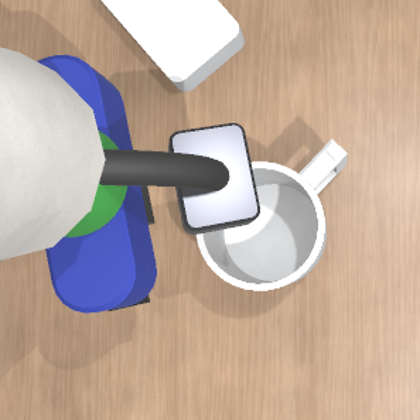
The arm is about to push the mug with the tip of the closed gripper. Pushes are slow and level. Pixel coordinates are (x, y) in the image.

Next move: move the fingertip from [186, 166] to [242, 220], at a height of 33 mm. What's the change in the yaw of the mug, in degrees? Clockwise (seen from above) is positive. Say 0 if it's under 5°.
-39
